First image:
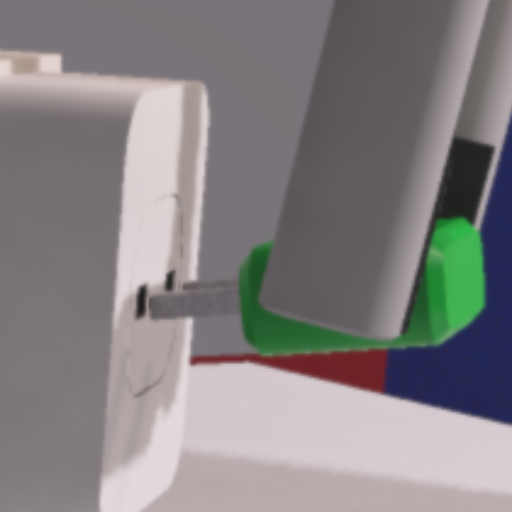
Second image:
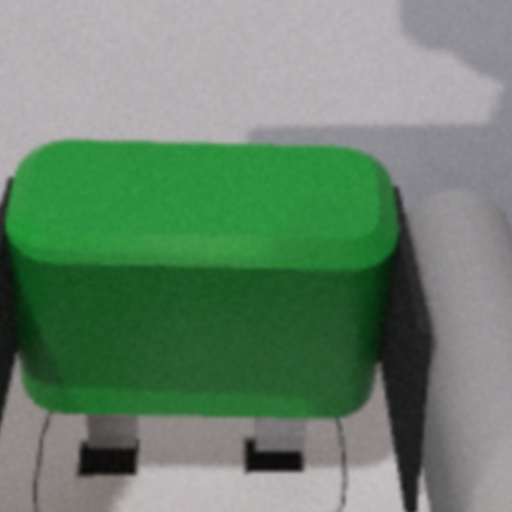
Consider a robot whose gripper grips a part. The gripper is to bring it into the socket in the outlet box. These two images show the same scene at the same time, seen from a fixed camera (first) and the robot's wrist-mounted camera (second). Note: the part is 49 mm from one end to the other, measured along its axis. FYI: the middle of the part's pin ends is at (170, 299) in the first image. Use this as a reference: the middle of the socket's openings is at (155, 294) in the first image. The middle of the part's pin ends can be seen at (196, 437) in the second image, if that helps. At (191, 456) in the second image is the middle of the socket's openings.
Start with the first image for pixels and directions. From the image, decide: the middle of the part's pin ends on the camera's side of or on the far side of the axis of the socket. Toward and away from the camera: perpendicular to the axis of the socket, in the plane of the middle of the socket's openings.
Camera's side
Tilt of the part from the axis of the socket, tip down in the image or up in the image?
Down
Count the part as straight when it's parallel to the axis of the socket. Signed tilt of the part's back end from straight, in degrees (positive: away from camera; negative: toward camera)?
-4.0°
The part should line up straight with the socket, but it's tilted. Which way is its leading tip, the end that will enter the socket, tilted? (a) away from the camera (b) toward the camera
a
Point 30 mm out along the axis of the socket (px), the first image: (333, 311)
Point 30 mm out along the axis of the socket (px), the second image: (184, 282)
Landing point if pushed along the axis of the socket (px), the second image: (197, 452)
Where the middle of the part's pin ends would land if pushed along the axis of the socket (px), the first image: (154, 298)
